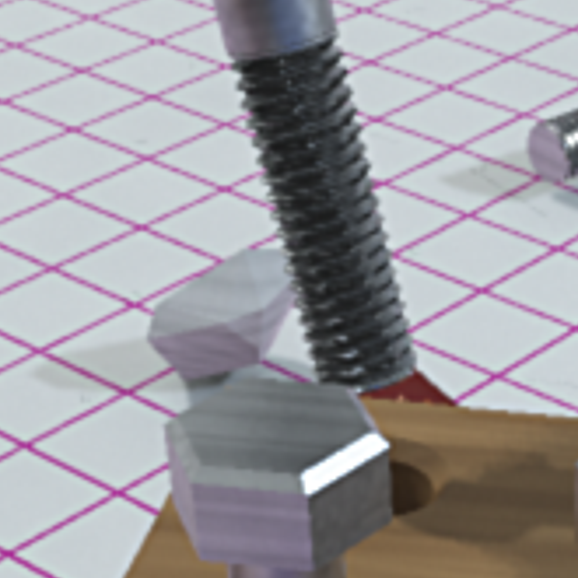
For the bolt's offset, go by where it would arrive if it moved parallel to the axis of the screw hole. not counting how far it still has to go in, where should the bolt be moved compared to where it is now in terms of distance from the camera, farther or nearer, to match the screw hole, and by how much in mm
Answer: farther, 1 mm

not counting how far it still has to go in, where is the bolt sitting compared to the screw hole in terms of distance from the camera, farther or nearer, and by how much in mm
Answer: nearer, 1 mm

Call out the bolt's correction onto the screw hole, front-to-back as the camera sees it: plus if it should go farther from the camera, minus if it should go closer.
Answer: +1 mm

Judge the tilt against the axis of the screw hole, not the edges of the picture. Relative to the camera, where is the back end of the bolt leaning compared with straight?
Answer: Away from the camera

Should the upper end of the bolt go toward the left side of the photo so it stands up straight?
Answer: No

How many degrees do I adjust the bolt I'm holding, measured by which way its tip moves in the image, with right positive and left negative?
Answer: -11°
